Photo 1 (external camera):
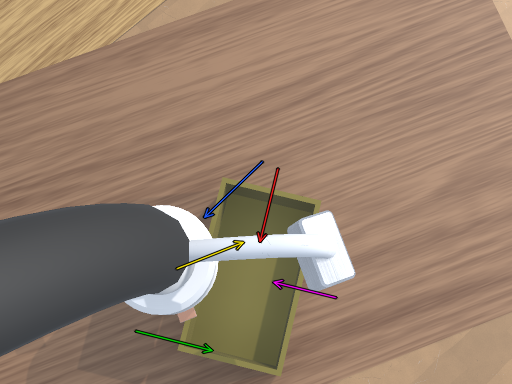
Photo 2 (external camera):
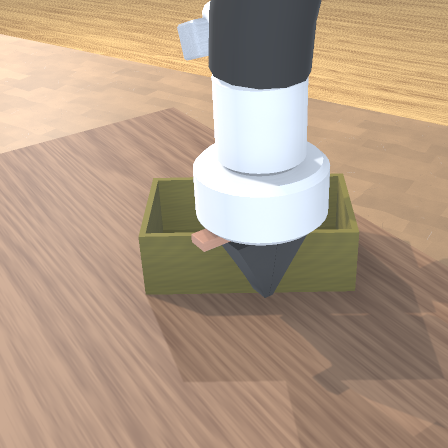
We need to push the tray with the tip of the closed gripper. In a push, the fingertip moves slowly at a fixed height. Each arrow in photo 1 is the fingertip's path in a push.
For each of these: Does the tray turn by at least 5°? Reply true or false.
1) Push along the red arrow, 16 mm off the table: false
